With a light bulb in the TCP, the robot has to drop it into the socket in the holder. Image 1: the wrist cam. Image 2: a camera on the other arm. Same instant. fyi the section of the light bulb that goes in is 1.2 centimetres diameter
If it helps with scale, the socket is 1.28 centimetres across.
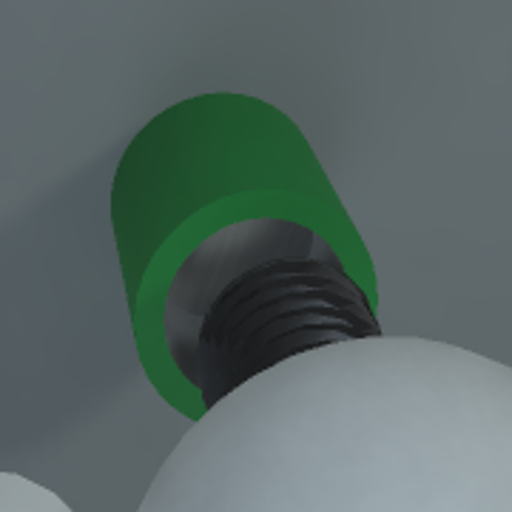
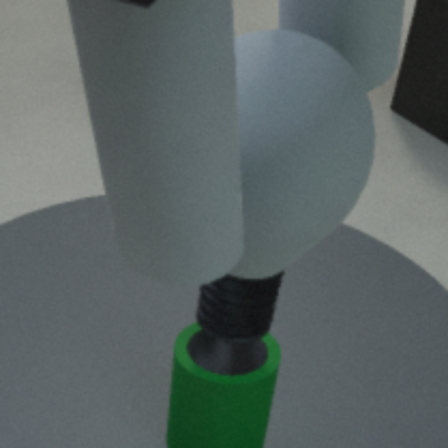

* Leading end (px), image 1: [284, 340]
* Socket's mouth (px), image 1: [258, 310]
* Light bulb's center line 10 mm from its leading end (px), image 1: [315, 431]
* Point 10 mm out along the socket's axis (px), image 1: [286, 386]
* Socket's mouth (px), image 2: [227, 349]
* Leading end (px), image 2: [233, 321]
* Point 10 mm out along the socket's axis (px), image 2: [235, 295]
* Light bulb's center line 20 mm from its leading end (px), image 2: [255, 203]
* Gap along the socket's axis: 4.7 mm
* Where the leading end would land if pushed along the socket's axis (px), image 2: [229, 346]
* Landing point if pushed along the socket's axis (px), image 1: [271, 306]
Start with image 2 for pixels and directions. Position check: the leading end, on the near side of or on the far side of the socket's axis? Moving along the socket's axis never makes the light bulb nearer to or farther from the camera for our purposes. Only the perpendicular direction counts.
Far side
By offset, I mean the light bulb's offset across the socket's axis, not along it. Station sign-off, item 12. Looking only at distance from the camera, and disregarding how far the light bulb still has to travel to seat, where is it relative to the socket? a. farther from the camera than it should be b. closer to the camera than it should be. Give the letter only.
a
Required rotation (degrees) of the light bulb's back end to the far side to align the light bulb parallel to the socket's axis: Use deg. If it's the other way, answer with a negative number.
2
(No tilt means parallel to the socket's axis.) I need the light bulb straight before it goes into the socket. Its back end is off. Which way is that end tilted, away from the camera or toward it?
Toward the camera.
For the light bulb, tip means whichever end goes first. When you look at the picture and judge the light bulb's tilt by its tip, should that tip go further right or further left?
The tip should go further right.
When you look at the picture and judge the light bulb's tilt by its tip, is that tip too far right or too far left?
The tip is too far left.
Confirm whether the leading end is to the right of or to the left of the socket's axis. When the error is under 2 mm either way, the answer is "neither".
neither
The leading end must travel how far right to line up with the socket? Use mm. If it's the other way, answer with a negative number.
-0.3
